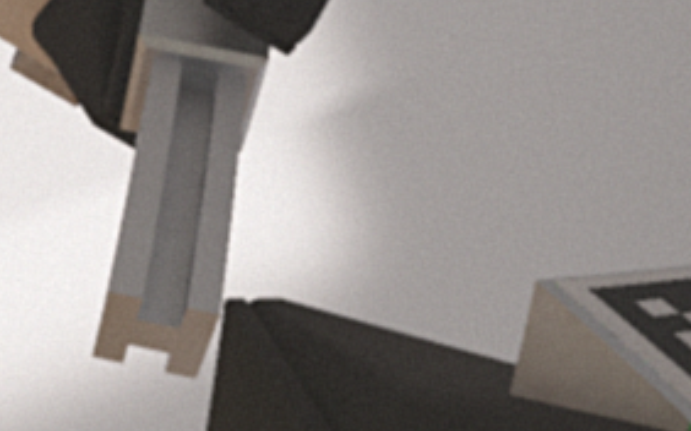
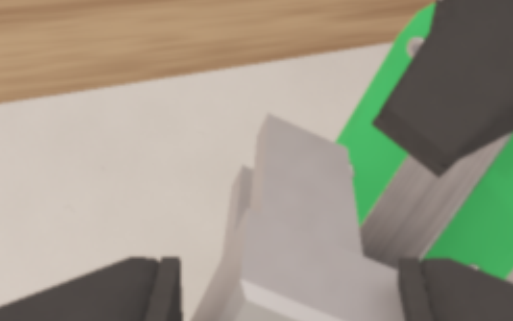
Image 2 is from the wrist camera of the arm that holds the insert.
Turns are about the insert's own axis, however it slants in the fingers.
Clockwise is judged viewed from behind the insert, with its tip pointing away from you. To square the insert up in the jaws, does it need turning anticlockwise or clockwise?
anticlockwise
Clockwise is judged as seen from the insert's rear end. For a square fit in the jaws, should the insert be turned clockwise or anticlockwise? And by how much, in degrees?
anticlockwise, 25°
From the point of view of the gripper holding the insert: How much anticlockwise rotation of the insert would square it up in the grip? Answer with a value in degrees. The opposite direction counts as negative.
25
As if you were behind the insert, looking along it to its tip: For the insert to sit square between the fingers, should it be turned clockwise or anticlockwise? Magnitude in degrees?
anticlockwise, 25°
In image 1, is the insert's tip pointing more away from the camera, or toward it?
toward
